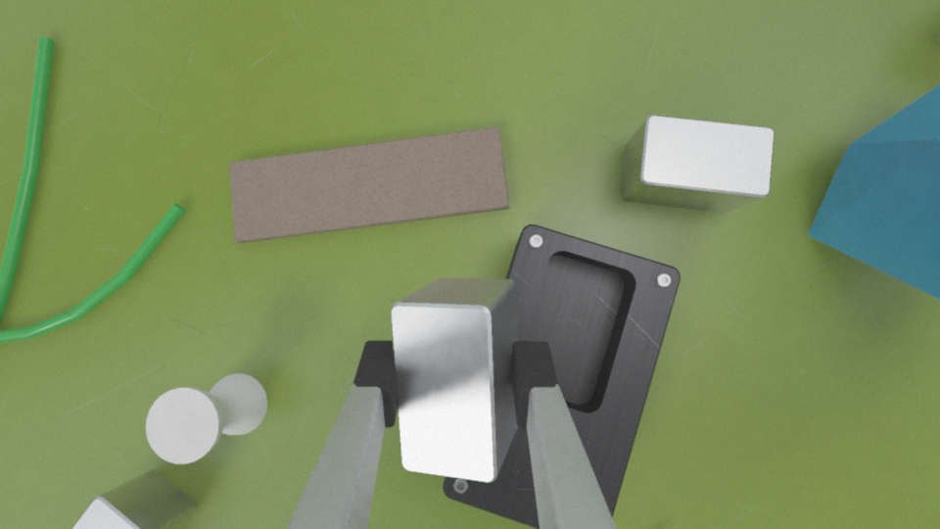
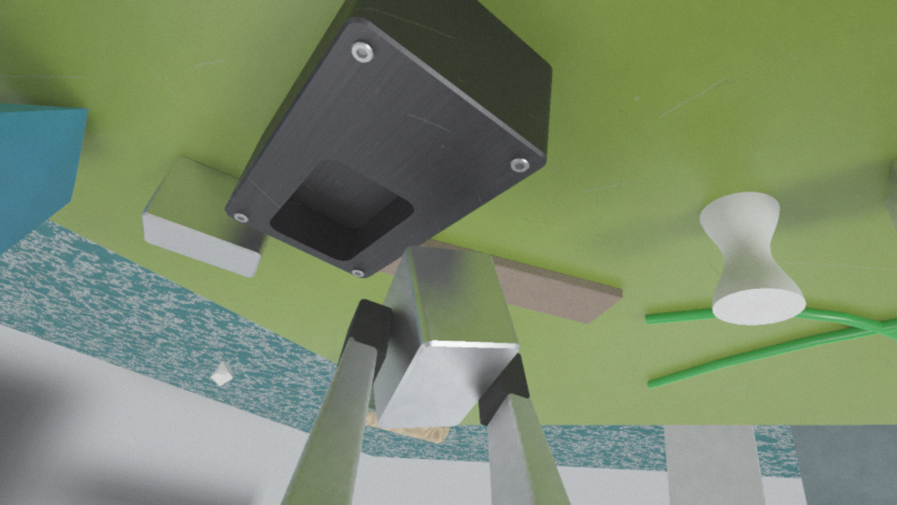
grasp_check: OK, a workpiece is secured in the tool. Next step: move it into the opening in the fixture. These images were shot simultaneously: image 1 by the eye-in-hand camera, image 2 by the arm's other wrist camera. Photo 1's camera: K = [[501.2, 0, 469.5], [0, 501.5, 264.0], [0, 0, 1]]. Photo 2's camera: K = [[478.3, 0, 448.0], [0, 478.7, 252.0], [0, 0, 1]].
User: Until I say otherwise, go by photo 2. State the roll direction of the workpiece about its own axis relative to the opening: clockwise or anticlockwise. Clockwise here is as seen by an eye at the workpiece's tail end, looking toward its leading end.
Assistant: Anticlockwise
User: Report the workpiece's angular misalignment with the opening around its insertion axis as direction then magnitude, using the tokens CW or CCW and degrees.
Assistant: CCW 17
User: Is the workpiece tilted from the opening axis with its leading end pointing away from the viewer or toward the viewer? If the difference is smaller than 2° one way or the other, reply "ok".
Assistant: Away
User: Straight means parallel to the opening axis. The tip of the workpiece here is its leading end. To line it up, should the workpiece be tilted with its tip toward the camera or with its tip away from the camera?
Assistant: Tilt it 14° with its tip toward the camera.
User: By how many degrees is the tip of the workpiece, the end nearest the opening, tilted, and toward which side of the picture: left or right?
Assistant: 16° to the left
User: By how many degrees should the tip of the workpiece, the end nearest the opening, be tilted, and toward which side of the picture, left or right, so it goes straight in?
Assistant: 16° to the right
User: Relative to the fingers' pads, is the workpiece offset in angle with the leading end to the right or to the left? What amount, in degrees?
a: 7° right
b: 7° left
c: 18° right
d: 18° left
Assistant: d
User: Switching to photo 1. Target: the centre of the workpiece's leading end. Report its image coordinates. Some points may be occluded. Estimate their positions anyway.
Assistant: (477, 351)
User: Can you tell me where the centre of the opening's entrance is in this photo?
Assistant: (574, 330)
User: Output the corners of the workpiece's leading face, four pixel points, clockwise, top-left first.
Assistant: (436, 279), (514, 281), (518, 422), (443, 414)
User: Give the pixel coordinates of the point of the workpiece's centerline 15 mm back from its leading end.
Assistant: (461, 371)
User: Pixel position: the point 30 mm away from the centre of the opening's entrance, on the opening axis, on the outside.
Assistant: (594, 336)
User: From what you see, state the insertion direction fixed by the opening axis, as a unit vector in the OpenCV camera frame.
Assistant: [0.04, 0.08, 1.00]
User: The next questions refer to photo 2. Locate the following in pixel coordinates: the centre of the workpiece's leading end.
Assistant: (426, 297)
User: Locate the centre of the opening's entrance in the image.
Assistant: (337, 217)
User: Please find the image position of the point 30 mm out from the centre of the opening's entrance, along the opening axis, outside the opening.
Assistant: (306, 306)
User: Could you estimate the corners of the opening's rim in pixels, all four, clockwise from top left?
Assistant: (326, 153), (420, 208), (344, 263), (265, 225)
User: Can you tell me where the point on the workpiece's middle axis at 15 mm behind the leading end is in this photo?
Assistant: (434, 342)
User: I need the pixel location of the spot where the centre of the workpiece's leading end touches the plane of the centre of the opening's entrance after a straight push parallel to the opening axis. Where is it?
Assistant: (437, 242)
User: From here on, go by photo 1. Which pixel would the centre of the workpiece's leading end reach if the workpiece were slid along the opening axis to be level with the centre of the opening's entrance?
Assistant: (478, 345)
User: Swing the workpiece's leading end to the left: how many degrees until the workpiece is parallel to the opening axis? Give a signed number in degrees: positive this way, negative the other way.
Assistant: 15
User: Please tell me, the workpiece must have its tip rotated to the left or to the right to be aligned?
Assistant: To the left.
